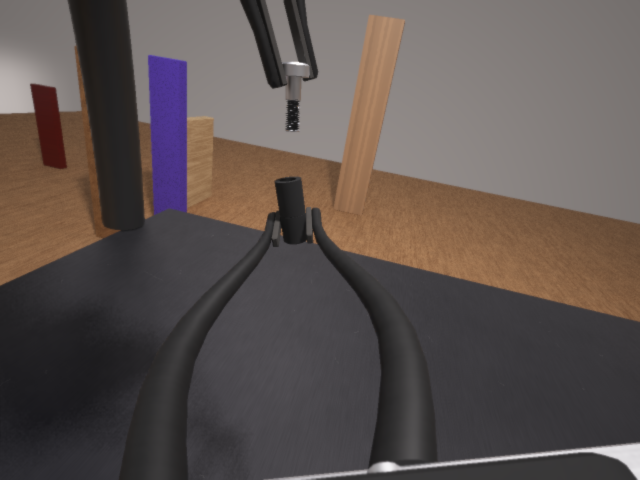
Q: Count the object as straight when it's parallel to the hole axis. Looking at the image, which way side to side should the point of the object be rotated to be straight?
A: Right

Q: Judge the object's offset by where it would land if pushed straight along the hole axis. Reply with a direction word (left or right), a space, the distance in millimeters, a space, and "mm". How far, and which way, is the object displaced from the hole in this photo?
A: right 4 mm

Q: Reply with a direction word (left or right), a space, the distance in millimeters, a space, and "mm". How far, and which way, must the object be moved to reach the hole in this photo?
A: left 4 mm

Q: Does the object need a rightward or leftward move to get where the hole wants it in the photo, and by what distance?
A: Leftward, 4 mm
